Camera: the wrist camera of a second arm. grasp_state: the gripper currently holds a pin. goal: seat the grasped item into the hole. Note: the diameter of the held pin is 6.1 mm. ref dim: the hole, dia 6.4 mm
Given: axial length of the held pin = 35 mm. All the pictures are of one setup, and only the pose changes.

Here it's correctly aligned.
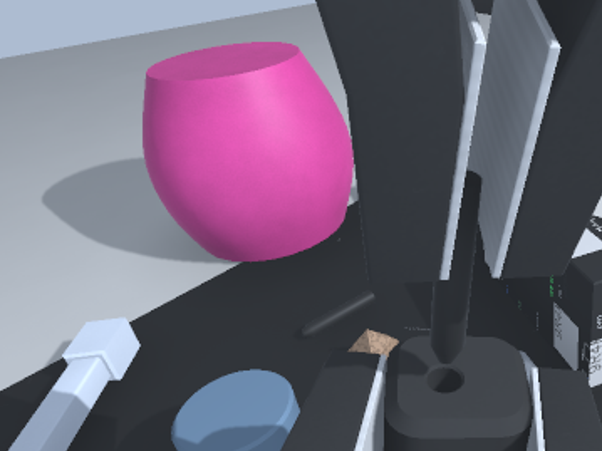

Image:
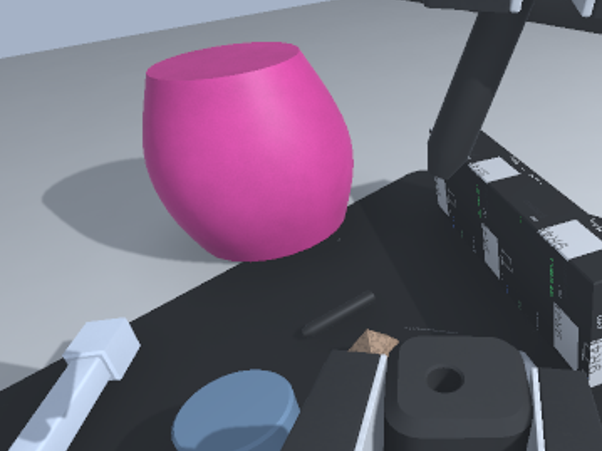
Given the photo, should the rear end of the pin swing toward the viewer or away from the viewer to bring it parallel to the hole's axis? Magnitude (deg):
Toward, 13 degrees
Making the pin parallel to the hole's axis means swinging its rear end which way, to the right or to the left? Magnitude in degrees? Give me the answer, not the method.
Left, 18 degrees
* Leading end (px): [437, 174]

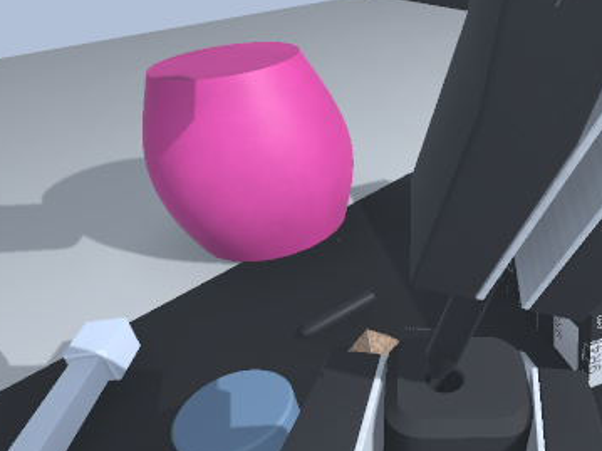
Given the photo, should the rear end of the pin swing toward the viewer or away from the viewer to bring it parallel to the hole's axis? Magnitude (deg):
Toward, 3 degrees
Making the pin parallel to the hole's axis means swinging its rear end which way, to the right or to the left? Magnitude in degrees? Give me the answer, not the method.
Left, 16 degrees
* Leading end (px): [435, 372]

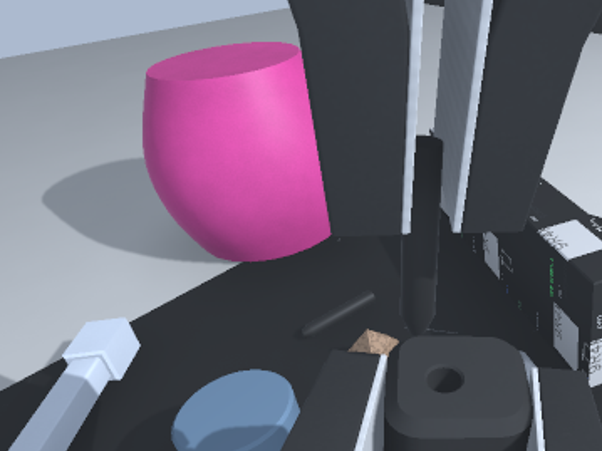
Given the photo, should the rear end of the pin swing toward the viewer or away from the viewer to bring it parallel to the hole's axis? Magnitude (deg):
Toward, 4 degrees
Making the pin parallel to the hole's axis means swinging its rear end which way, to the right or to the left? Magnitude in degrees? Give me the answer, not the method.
Right, 1 degree
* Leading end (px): [417, 330]

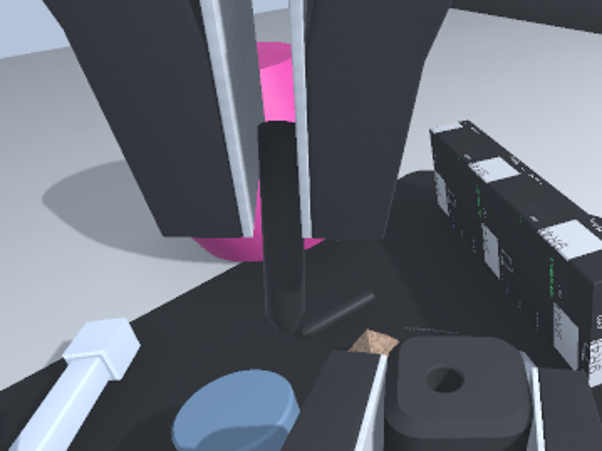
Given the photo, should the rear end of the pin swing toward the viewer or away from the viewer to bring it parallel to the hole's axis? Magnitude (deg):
0 degrees
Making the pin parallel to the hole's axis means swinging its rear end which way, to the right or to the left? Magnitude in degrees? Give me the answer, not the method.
Left, 4 degrees
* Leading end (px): [285, 327]

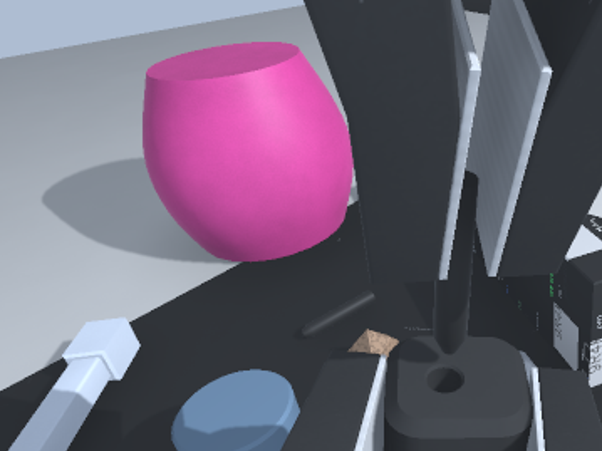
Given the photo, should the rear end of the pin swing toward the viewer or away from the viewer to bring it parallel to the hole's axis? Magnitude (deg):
Away, 2 degrees
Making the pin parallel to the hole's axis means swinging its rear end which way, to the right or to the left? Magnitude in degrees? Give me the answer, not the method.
Right, 1 degree
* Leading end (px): [449, 348]

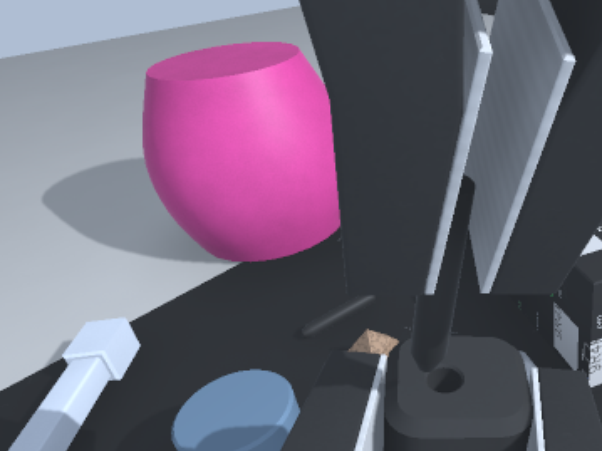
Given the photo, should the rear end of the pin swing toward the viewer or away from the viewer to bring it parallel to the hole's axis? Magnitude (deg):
Away, 3 degrees
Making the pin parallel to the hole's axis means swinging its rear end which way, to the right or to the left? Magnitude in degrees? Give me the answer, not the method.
Left, 3 degrees
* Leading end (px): [426, 365]
